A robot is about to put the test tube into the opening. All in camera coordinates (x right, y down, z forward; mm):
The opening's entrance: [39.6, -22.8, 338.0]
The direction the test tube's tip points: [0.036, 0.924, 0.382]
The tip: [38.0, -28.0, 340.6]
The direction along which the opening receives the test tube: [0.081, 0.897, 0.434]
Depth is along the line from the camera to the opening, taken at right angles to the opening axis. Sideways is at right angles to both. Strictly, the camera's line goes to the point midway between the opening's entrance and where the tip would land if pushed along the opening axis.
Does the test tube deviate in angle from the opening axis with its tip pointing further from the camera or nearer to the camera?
nearer
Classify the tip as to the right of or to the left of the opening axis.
left
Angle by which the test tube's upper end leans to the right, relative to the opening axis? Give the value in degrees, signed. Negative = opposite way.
2
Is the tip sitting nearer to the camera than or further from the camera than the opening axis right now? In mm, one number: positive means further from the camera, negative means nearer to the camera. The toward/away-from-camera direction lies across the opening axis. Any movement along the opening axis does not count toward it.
4.5
